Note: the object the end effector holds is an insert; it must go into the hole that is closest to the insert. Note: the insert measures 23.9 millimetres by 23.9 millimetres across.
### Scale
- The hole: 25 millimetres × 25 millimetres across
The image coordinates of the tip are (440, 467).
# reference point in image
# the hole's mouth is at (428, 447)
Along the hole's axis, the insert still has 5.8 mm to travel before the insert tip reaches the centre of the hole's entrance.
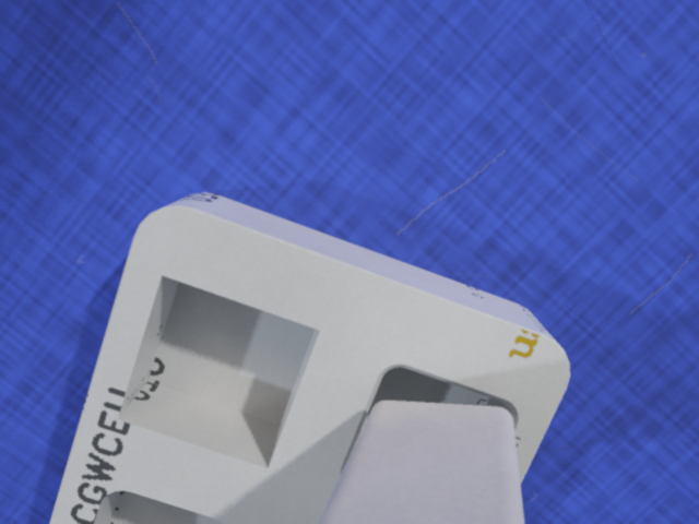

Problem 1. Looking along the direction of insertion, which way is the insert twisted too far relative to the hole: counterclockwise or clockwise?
counterclockwise
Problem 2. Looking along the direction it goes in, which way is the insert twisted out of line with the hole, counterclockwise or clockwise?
It's twisted 21° counterclockwise out of line.
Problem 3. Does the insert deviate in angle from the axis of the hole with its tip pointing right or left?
right
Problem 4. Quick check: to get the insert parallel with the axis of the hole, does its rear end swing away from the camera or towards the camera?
away
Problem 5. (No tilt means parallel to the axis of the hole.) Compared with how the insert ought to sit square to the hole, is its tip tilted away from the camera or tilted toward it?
Away from the camera
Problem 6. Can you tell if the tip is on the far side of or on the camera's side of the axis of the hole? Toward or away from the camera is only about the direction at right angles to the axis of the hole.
far side
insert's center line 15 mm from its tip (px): (434, 512)
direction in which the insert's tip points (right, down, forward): [0.19, -0.15, 0.97]
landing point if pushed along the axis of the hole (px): (437, 450)
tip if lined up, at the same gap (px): (431, 463)
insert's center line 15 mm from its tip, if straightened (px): (453, 520)
